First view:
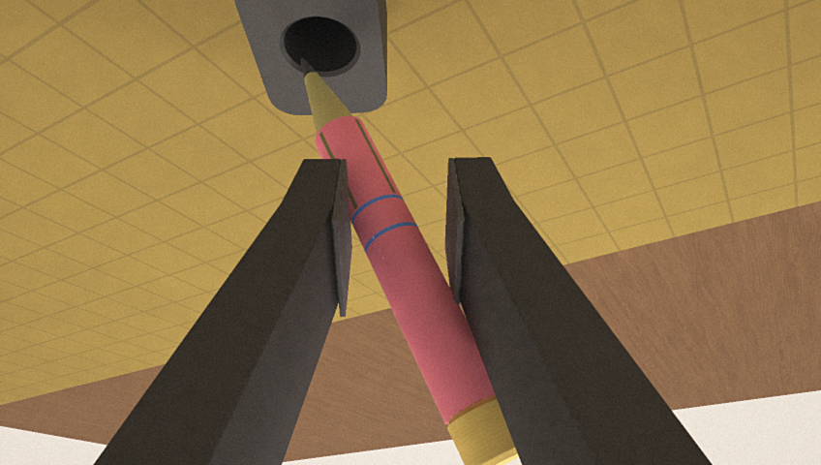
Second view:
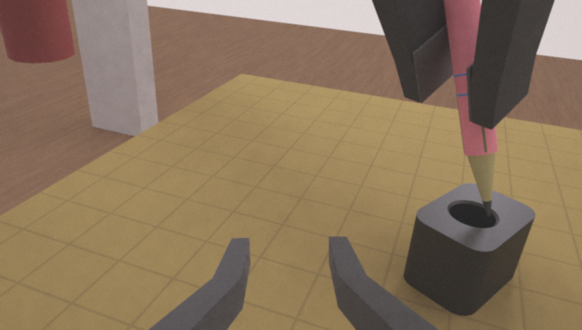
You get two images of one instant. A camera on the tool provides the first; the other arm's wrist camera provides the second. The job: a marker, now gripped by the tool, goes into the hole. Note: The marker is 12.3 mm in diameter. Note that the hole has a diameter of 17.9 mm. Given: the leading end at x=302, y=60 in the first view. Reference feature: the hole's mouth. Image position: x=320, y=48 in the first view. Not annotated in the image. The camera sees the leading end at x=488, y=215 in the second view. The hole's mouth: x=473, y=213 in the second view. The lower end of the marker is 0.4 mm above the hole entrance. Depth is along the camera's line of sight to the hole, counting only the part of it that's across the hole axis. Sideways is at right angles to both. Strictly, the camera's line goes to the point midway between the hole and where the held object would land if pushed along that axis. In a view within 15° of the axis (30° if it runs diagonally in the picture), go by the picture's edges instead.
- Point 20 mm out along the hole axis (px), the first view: x=315, y=111
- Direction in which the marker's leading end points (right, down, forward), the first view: [-0.41, -0.80, 0.44]
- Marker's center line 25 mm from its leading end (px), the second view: x=481, y=154
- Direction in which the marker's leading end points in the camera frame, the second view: [0.19, 0.97, 0.16]
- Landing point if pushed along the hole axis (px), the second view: x=488, y=216
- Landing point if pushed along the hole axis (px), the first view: x=302, y=58
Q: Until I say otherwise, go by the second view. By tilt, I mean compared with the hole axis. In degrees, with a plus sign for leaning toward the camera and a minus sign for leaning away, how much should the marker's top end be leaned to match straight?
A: +10°
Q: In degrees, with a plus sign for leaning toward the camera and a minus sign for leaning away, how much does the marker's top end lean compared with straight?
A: -10°
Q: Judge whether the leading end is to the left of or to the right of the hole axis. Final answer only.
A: Right
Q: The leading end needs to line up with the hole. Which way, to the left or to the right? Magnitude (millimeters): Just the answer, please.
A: Left, 5.7 mm
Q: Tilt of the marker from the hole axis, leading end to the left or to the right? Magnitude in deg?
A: Right, 21 degrees
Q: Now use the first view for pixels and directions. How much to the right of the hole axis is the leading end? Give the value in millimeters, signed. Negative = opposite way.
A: -4.0
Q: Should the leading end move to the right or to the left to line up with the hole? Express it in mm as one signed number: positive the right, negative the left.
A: 4.0
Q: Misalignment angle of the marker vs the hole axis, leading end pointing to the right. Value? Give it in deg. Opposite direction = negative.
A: -23
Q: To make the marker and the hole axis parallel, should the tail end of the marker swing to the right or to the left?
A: Left
